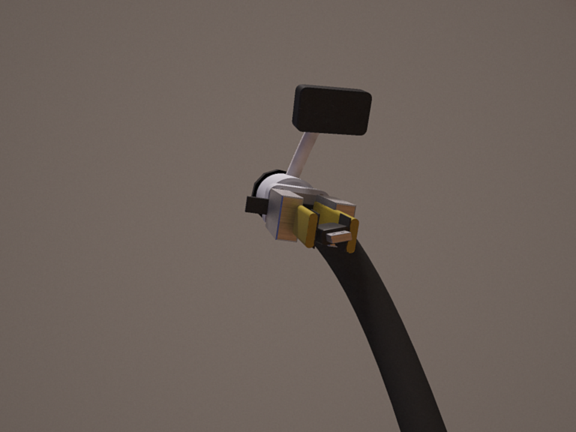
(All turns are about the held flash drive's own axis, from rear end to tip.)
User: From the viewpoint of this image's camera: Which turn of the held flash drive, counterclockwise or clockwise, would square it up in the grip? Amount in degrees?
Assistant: clockwise, 16°
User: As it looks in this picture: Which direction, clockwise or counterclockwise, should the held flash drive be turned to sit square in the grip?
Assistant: clockwise
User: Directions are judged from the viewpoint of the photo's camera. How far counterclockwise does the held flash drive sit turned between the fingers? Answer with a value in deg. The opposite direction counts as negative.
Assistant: 16
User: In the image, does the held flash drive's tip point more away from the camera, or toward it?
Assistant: toward
